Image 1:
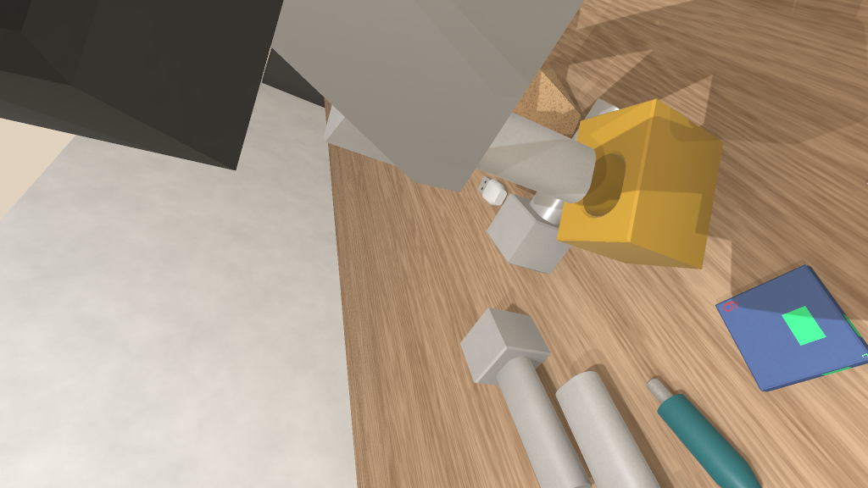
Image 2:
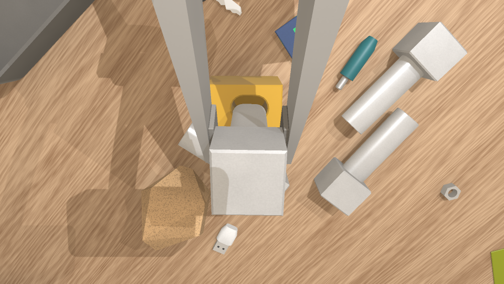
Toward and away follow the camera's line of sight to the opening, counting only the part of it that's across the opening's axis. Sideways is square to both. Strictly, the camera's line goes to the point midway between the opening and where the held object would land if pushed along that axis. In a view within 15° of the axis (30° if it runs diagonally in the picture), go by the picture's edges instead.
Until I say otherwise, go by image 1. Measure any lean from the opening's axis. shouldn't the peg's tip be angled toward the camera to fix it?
no
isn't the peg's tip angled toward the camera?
yes
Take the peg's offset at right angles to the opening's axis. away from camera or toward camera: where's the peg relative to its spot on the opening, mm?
away from camera, 1.2 mm
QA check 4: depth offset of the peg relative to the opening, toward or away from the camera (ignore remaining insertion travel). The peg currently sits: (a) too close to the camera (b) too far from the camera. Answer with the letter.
b
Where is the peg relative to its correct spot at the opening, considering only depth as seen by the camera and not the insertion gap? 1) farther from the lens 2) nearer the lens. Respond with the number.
1
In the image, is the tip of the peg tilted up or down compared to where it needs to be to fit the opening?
up
